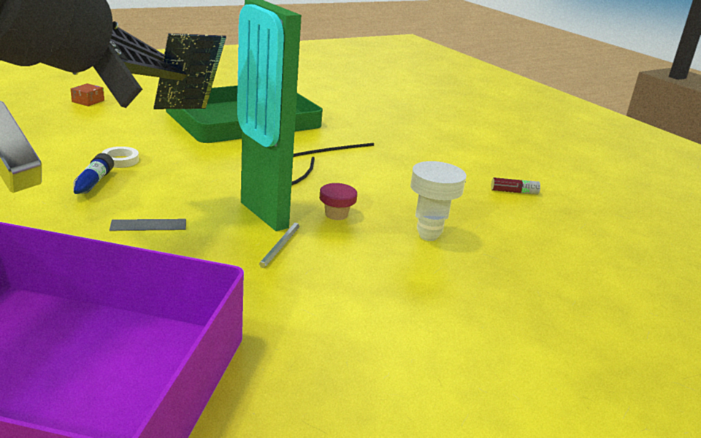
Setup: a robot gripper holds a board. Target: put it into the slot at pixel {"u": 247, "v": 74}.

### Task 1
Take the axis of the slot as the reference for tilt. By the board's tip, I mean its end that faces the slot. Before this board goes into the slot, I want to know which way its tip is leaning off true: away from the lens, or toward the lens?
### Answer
Toward the lens

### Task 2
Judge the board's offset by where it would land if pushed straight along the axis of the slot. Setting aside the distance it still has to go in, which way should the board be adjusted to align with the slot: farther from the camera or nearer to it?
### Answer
Nearer

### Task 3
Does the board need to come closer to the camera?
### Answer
Yes.

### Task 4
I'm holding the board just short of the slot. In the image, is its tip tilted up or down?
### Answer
Down

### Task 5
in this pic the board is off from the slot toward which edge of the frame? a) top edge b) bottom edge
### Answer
a
